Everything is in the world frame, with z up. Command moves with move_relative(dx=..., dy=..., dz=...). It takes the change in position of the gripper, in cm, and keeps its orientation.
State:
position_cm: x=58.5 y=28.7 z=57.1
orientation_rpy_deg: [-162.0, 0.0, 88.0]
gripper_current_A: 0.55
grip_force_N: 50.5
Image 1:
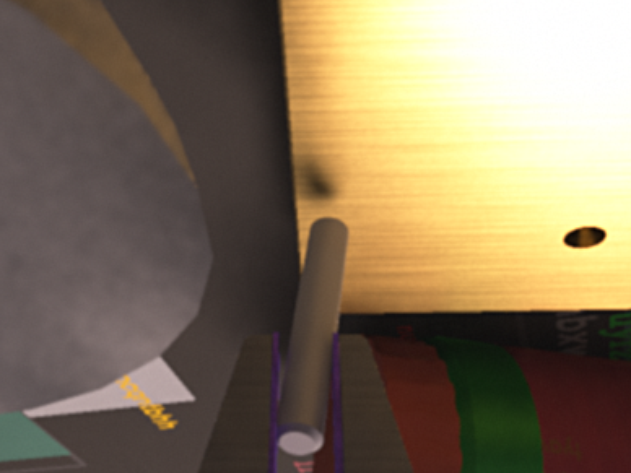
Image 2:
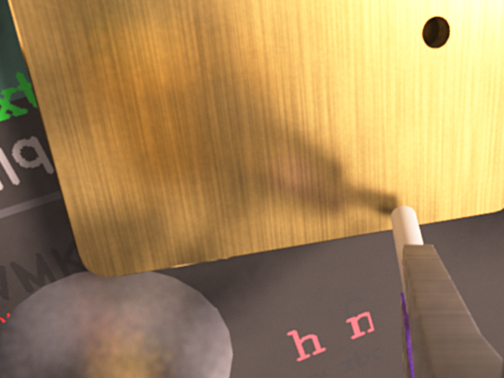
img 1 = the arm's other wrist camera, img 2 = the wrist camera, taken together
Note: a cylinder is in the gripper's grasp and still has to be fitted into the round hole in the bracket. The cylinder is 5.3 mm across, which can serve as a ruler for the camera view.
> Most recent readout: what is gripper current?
0.55 A
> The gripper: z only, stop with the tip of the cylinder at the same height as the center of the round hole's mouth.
move_relative(dx=0.0, dy=0.0, dz=-0.3)
